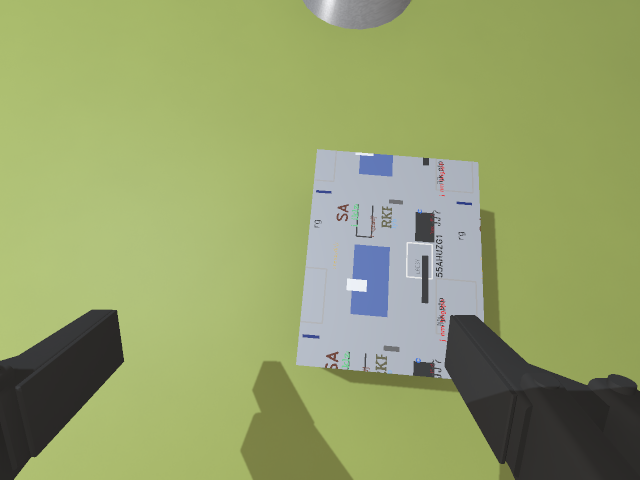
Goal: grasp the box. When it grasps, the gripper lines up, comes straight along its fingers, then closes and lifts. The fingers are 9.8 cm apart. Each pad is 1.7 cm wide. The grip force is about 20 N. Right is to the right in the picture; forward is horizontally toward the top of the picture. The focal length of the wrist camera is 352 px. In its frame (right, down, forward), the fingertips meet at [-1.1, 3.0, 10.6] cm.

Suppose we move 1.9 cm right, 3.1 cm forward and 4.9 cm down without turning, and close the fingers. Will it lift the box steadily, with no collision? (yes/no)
no

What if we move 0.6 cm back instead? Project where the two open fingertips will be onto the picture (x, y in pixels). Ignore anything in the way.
[118, 355] and [448, 360]
